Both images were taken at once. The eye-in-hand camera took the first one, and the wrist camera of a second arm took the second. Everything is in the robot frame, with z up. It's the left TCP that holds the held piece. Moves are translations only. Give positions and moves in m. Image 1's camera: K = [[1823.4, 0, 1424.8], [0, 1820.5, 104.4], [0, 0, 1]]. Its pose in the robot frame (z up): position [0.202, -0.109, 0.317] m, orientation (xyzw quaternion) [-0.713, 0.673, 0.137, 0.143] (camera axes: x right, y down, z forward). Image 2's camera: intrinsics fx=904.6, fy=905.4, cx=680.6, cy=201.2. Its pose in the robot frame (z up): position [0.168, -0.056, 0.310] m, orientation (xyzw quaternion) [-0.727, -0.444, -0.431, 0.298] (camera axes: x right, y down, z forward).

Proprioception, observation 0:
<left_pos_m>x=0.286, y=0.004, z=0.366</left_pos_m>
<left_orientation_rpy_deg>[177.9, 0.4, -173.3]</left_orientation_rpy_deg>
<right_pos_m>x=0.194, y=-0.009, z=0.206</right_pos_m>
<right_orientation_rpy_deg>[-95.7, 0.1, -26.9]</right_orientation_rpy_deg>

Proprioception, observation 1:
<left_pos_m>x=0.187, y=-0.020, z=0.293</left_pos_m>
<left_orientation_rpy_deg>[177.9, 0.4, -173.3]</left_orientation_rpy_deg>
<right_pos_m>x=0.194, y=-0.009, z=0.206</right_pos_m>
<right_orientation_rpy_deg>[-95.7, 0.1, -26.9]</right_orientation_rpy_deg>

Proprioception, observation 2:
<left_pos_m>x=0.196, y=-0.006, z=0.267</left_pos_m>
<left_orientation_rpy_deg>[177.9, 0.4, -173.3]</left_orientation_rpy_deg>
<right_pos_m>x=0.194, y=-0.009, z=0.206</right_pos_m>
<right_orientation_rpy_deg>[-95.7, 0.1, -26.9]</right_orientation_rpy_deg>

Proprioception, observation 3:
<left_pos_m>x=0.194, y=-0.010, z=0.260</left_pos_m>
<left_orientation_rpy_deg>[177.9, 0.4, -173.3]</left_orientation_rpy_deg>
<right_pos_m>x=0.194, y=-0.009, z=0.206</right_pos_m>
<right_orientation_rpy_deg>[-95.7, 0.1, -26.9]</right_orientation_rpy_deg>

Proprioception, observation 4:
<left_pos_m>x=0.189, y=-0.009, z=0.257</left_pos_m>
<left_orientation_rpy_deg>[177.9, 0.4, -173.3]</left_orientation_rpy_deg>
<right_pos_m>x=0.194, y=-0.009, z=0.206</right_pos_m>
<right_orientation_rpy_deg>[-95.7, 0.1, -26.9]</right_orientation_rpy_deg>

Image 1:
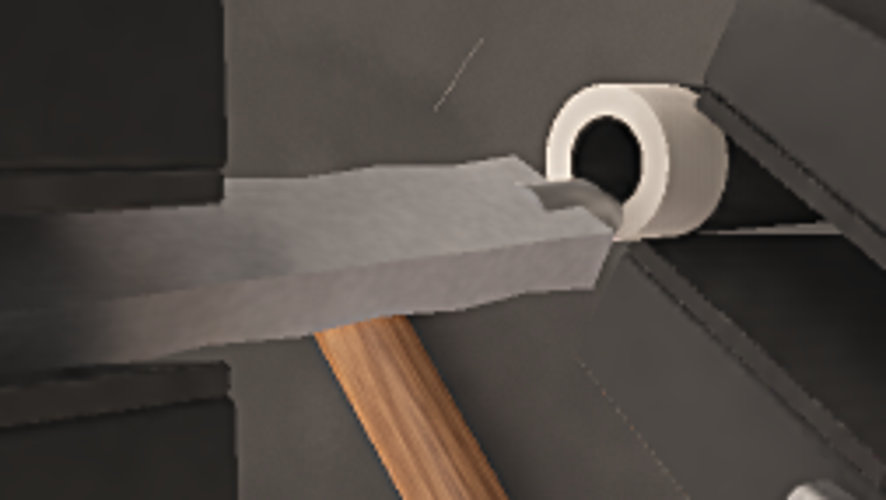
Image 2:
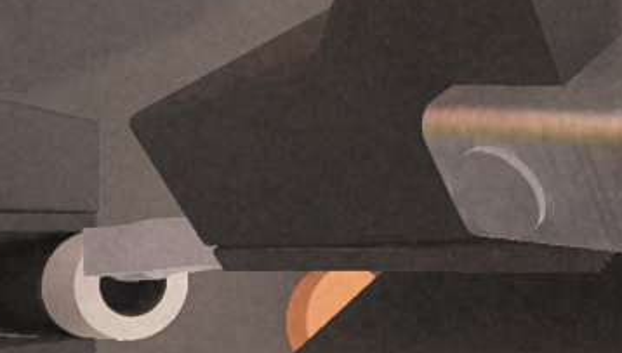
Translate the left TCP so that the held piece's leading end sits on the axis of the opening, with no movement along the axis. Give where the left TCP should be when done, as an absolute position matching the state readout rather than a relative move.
x=0.193, y=-0.008, z=0.257

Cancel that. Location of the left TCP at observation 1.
x=0.187, y=-0.020, z=0.293
